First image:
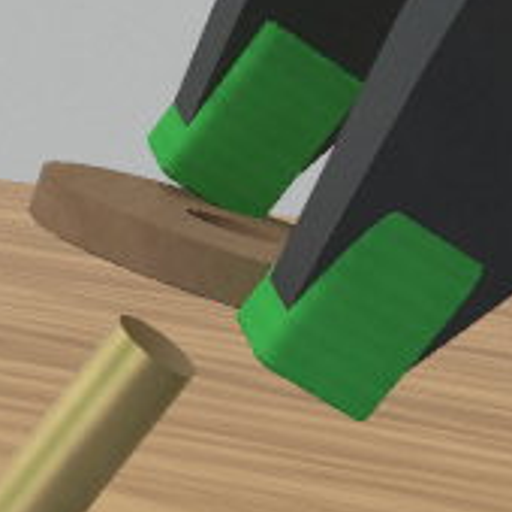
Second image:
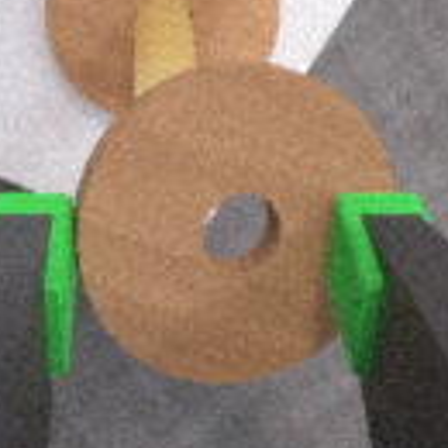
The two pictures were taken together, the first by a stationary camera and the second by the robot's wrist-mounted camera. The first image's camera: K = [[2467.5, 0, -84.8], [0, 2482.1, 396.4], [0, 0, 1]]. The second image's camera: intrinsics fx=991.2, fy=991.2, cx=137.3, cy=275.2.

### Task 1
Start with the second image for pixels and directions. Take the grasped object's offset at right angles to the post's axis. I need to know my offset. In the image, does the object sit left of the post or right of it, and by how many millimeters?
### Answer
Right of it, 7.1 mm
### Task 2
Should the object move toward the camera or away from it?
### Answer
toward
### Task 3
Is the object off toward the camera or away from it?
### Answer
away
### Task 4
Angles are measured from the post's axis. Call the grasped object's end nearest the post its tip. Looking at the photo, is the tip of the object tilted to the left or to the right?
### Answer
To the left.
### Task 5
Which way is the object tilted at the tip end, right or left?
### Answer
Left
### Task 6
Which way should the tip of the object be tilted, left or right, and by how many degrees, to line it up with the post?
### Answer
Right, 15 degrees
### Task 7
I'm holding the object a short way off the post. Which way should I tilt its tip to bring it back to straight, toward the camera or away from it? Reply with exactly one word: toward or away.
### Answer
toward
